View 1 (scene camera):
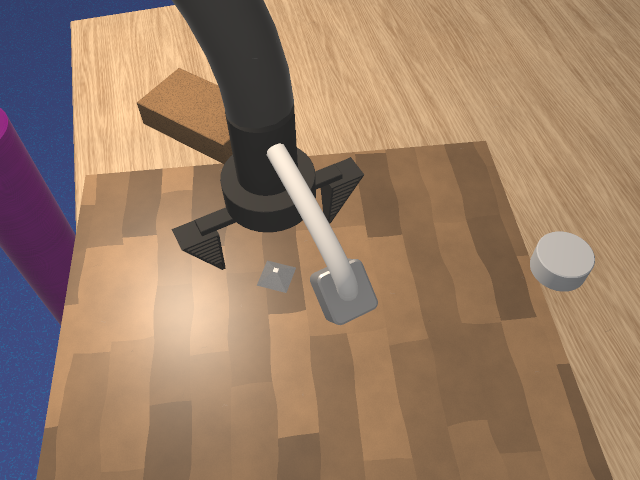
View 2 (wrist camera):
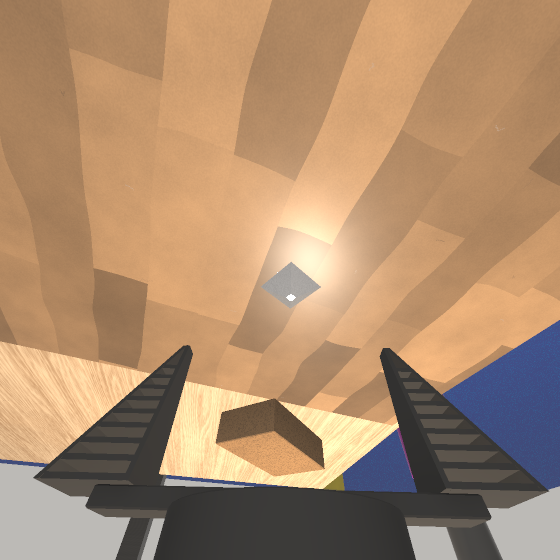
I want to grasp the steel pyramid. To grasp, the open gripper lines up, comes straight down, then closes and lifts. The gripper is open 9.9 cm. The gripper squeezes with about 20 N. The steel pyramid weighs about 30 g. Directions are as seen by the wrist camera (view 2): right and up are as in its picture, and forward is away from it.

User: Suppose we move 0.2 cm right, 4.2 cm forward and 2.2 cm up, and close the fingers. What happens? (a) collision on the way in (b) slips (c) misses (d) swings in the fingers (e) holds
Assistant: b
